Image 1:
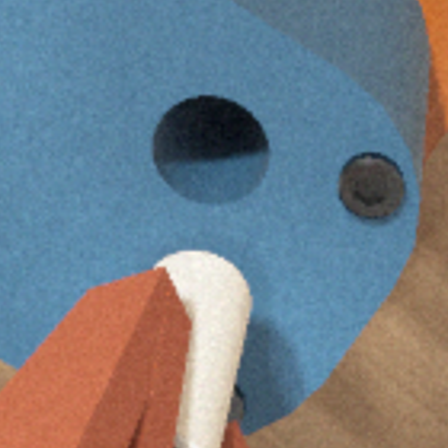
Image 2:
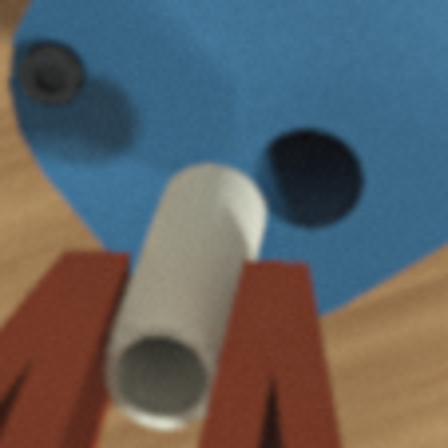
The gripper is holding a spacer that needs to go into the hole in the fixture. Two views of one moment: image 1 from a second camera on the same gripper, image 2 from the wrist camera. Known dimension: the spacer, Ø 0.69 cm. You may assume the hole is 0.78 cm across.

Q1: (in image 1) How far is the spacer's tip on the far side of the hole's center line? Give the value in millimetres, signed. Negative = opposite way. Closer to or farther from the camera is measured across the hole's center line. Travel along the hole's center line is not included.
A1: 6
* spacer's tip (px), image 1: [196, 299]
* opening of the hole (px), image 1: [210, 151]
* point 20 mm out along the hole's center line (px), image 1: [173, 278]
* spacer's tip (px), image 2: [212, 212]
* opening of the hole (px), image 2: [309, 179]
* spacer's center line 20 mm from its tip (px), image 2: [166, 360]
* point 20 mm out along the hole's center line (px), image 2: [285, 314]
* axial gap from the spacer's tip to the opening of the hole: 10 mm
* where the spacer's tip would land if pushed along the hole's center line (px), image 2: [229, 147]
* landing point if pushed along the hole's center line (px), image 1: [214, 233]
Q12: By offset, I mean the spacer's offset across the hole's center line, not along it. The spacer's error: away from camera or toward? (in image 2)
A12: Toward the camera.
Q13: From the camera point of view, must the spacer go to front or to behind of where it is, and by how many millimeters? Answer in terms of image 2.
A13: To behind, 1 mm
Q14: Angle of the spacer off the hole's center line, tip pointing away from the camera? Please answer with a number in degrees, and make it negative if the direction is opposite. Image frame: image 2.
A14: 1
